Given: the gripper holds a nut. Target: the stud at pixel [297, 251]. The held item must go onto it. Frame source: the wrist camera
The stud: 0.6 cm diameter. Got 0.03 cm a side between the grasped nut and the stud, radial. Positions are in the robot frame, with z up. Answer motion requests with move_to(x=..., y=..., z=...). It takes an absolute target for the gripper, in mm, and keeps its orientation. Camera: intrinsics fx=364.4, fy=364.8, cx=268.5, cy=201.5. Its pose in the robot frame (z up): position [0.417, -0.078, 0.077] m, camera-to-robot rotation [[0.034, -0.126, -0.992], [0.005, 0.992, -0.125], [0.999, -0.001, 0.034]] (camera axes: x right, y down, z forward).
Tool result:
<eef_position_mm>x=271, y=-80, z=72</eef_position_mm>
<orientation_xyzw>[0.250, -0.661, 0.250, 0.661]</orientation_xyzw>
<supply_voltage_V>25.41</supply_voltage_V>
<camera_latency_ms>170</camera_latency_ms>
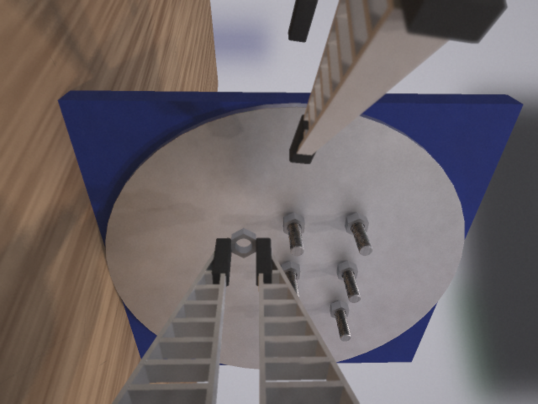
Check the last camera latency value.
170 ms
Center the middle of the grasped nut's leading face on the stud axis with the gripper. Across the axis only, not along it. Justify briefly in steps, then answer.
Now at x=271, y=-80, z=72
Move by x=-6, y=7, z=23
x: 271 - 6 = 265
y: -80 + 7 = -73
z: 72 + 23 = 95
So: move_to(x=265, y=-73, z=95)
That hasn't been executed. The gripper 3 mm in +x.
move_to(x=274, y=-80, z=72)
